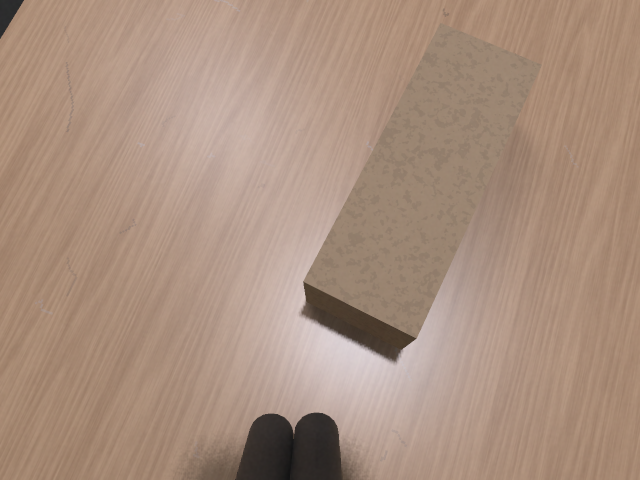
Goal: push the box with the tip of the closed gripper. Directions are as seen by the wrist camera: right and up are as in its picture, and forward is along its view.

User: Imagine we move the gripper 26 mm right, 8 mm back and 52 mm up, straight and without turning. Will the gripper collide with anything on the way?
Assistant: Yes

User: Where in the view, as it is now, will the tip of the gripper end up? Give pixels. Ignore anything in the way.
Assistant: [382, 275]

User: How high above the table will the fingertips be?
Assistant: 33 mm
